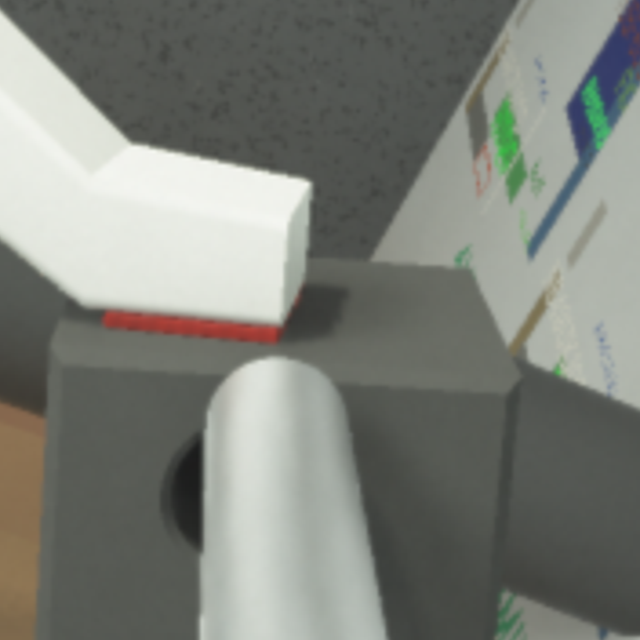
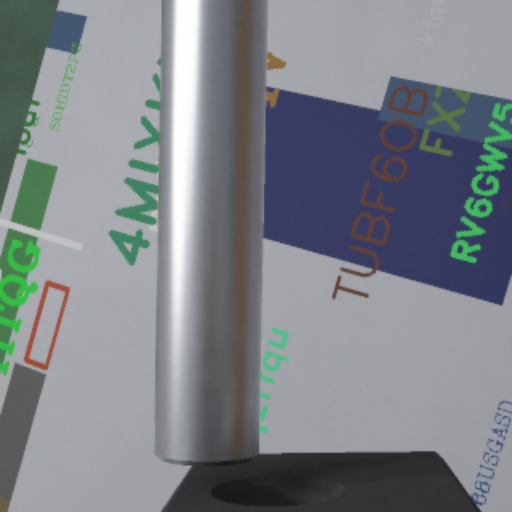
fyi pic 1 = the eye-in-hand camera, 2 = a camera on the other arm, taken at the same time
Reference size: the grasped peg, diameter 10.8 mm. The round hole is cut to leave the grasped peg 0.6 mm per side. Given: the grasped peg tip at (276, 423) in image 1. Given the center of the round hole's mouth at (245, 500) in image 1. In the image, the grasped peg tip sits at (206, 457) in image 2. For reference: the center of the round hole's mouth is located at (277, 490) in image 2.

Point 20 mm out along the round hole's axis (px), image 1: (243, 594)
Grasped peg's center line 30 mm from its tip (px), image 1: (288, 577)
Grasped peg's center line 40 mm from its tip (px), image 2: (213, 69)
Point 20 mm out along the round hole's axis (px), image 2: (274, 292)
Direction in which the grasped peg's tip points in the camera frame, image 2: [-0.02, 1.00, 0.02]
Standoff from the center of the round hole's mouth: 3.0 mm
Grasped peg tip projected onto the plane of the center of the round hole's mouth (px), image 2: (207, 486)
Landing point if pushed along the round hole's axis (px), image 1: (276, 412)
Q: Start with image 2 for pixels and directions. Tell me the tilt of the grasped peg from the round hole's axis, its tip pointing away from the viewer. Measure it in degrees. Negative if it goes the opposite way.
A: -1
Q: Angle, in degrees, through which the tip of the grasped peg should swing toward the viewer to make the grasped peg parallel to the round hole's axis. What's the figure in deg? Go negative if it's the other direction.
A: -1
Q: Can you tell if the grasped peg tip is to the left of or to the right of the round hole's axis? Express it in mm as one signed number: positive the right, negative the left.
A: -7.2
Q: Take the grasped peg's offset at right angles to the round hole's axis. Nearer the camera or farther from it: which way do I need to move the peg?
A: Nearer the camera.
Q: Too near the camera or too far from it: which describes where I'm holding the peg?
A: Too far from it.
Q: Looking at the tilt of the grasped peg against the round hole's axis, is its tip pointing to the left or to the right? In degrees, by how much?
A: Left, 2°
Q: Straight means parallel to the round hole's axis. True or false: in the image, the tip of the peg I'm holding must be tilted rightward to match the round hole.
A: True
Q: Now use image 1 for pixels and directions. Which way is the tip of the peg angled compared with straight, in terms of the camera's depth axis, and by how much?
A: Toward the camera, 2°
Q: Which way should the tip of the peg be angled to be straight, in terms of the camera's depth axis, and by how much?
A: Away from the camera, 2°
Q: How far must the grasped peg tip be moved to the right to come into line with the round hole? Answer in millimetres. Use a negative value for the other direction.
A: -2.5
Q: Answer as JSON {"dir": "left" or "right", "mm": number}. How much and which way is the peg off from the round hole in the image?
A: {"dir": "right", "mm": 2.5}
